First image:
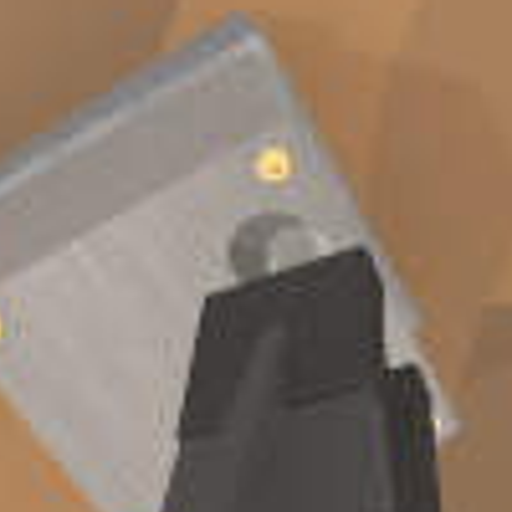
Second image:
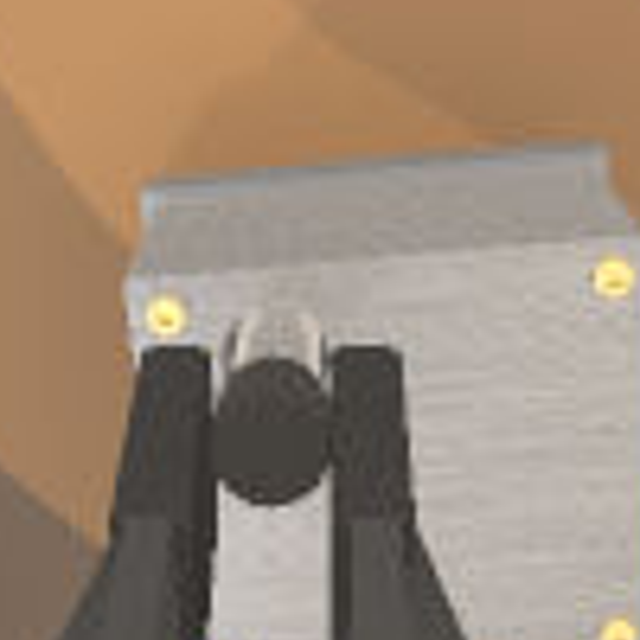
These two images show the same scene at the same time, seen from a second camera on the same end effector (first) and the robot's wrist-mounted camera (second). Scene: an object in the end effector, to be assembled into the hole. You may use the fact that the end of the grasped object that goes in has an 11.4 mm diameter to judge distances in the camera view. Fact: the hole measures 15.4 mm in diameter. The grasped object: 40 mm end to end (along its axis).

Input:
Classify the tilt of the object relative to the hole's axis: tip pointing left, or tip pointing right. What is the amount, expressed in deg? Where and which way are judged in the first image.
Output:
Unclear from this view: probably between 15° left and 26° right. I'd look again from closer, or from another side.
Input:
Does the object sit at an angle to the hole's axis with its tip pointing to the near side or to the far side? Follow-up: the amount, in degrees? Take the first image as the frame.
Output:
Hard to tell from this view: probably between 21° to the near side and 20° to the far side. I'd look again from closer, or from another side.
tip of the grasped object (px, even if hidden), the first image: (297, 253)
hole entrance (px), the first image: (271, 252)
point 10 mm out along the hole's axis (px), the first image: (279, 277)
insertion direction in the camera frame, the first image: [-0.20, -0.43, 0.88]
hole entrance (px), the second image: (275, 358)
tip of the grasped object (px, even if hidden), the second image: (279, 337)
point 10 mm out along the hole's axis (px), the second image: (272, 383)
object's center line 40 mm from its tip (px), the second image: (270, 451)
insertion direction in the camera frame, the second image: [0.00, -0.31, 0.95]
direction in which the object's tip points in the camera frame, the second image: [0.00, -0.31, 0.95]
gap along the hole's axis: 2.9 mm
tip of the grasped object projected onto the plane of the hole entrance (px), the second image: (280, 331)
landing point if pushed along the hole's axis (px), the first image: (294, 246)
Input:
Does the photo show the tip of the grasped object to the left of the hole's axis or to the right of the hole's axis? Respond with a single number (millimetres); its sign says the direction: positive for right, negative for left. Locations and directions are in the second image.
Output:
0.4
